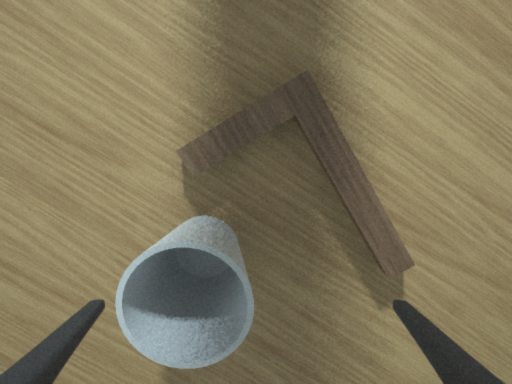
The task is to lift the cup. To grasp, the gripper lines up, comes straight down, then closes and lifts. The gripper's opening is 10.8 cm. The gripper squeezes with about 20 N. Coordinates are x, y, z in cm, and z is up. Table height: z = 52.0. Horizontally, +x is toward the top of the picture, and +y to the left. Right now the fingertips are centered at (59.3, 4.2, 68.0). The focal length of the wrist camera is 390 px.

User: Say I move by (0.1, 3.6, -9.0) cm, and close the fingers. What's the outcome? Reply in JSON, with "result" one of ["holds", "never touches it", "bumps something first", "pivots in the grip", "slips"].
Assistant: {"result": "slips"}
